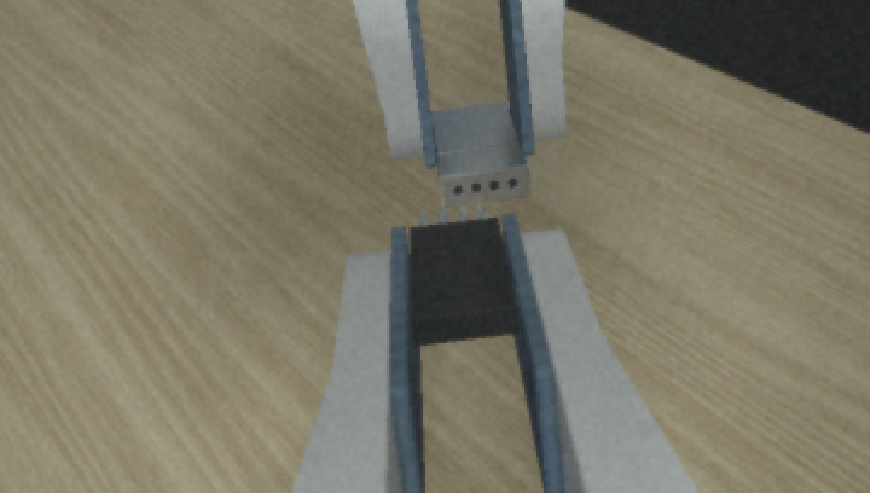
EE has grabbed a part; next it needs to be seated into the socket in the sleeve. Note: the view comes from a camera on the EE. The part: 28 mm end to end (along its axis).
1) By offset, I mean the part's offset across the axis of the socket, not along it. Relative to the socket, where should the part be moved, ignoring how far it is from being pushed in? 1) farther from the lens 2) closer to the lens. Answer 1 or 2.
1
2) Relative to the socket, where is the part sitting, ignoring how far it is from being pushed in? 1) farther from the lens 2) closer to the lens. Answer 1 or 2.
2
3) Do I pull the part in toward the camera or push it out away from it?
Push it out away from the camera, 1.0 mm.
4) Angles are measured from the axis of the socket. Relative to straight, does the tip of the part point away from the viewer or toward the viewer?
away
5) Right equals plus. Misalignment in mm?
-5.0 mm
